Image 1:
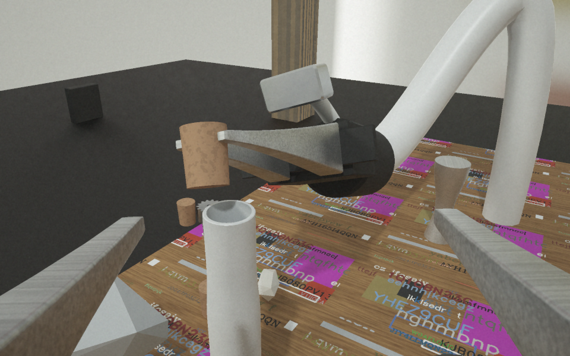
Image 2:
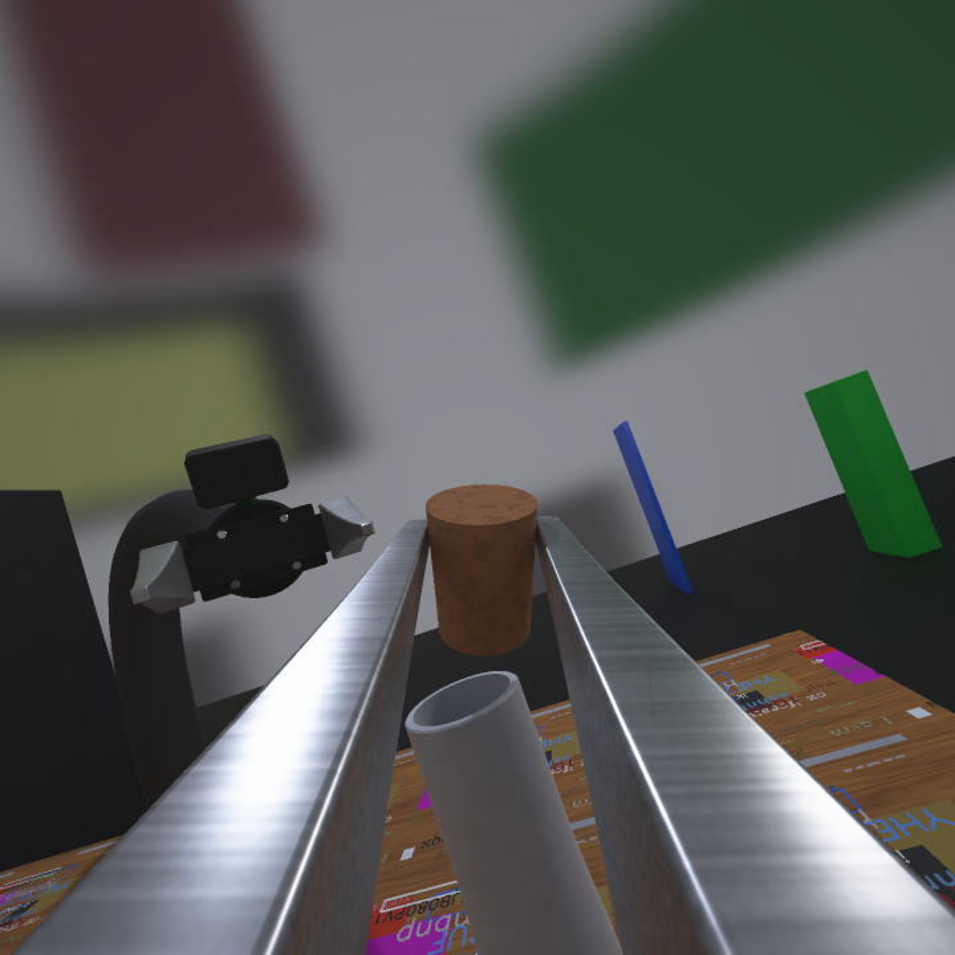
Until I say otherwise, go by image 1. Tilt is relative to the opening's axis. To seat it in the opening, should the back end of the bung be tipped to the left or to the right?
right
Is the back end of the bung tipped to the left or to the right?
left
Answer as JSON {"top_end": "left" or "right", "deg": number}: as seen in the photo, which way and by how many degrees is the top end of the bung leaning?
{"top_end": "left", "deg": 2}
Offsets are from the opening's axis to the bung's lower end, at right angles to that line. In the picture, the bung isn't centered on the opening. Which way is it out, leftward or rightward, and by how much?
Leftward, 9 mm
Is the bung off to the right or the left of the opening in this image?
The left
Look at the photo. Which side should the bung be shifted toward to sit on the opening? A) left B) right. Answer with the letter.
B
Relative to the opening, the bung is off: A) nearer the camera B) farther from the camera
B
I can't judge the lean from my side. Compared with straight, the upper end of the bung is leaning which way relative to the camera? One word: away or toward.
away
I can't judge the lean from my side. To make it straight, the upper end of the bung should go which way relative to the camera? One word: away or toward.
toward
